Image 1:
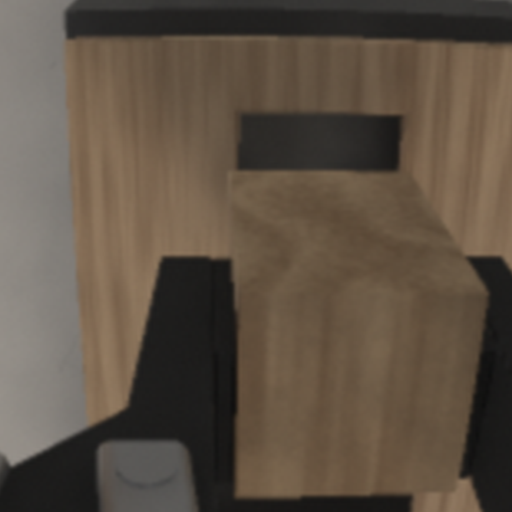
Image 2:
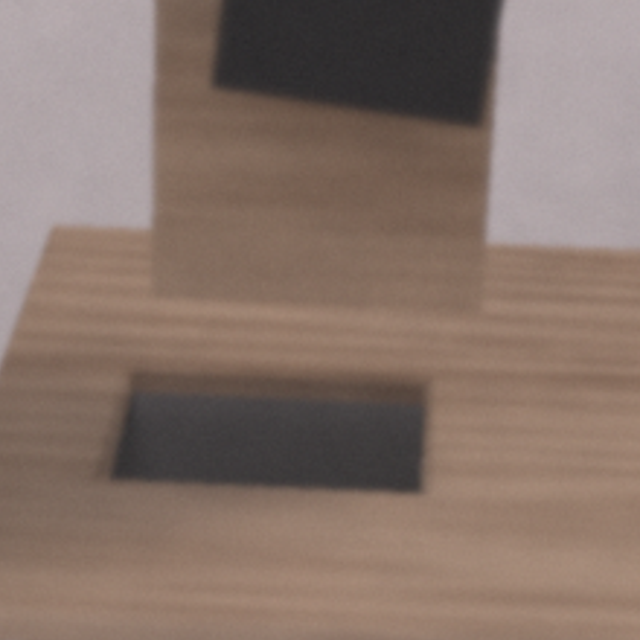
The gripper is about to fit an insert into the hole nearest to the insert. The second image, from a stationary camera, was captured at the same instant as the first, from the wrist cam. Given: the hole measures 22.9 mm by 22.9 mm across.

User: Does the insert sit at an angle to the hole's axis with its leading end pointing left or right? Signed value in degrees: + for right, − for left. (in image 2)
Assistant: 0

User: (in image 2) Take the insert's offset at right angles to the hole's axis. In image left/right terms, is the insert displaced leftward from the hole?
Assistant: No

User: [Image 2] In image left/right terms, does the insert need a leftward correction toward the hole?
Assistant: Yes

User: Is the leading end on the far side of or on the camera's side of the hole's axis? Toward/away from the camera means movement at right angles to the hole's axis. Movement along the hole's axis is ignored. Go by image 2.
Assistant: Camera's side

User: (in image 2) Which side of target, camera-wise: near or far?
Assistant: Near.

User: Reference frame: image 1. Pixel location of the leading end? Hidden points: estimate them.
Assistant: [316, 255]

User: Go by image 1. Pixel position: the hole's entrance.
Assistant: [320, 193]

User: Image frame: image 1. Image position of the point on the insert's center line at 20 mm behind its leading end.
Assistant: [336, 327]

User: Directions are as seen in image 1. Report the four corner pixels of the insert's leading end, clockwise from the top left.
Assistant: [228, 170], [410, 172], [395, 332], [226, 333]

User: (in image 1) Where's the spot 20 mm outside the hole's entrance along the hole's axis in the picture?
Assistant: [339, 248]

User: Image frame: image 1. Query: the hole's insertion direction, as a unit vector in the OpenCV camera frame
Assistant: [-0.01, -0.43, 0.90]

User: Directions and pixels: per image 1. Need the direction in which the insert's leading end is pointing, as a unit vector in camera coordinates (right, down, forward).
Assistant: [-0.01, -0.43, 0.90]

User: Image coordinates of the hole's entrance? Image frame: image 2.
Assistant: [271, 425]

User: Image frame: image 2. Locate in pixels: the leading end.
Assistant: [322, 251]

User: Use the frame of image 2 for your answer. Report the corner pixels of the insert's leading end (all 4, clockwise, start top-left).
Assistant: [178, 197], [480, 209], [481, 311], [151, 297]

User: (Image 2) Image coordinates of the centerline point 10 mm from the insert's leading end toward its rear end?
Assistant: [328, 113]

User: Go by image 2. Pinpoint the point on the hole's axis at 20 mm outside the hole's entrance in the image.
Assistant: [279, 161]

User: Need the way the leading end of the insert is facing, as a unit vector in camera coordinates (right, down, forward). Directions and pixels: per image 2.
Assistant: [-0.02, 0.87, 0.49]

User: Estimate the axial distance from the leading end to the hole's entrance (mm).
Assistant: 14.1

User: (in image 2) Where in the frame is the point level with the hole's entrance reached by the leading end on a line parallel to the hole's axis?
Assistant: [315, 437]

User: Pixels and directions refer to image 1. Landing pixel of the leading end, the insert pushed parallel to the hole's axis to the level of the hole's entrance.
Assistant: [304, 215]
